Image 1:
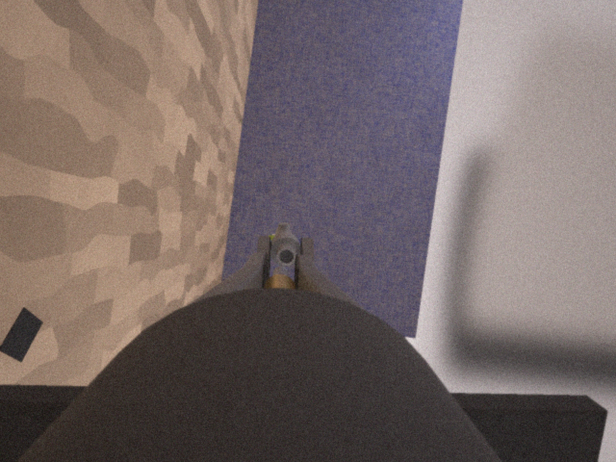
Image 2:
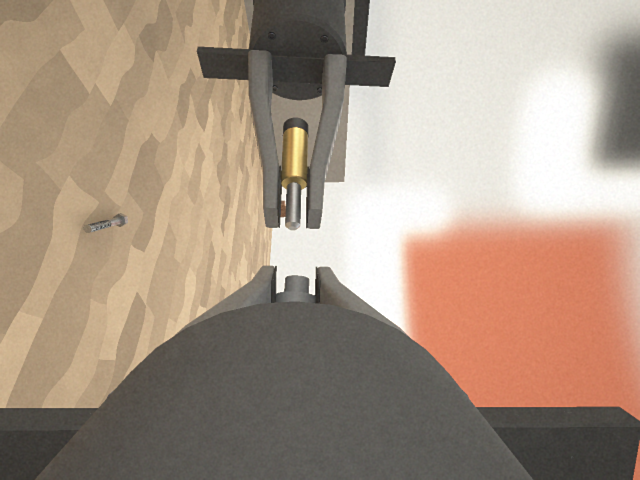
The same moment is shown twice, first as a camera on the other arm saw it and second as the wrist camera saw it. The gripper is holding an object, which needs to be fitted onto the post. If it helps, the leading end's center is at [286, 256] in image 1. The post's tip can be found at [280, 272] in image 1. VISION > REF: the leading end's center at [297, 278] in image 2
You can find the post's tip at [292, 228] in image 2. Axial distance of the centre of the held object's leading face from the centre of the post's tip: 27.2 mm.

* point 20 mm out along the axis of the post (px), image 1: [281, 263]
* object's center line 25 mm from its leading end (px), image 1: [284, 245]
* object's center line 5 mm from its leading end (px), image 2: [296, 287]
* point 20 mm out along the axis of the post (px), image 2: [291, 263]
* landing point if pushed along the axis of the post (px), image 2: [298, 231]
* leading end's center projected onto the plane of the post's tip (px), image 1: [286, 268]
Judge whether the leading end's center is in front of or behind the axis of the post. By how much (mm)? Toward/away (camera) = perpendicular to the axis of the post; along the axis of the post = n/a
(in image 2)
2.8 mm behind
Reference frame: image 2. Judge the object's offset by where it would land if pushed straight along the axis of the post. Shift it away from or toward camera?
Toward
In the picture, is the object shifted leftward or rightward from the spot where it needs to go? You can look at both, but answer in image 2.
It's shifted rightward.
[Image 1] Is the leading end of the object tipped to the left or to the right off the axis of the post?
right
